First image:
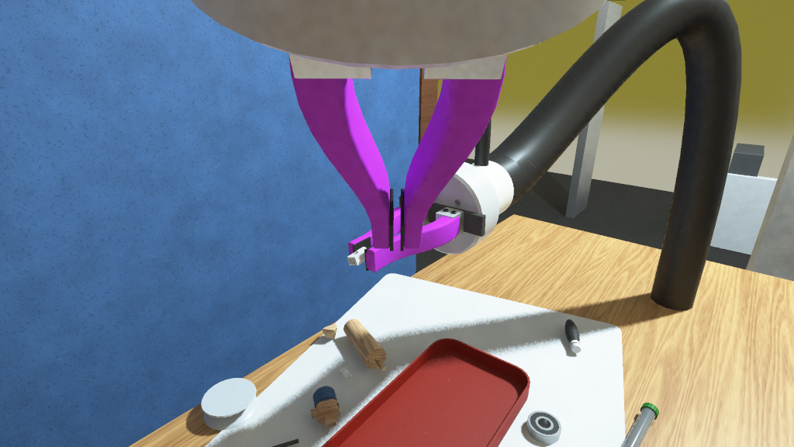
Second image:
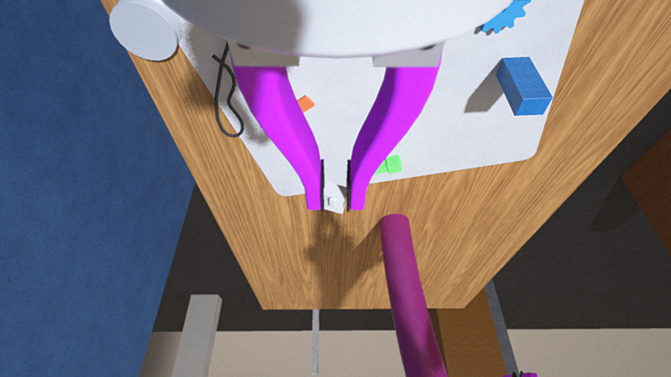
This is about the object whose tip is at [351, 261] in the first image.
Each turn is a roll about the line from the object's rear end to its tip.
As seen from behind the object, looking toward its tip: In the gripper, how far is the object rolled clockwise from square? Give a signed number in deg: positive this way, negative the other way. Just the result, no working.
17
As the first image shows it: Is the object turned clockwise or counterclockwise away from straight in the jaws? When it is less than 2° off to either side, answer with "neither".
Counterclockwise
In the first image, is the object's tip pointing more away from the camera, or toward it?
Toward
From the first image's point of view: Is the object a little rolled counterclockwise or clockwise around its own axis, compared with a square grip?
Counterclockwise
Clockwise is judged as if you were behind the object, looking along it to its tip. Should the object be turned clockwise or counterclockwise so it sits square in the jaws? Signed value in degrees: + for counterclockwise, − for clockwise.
17
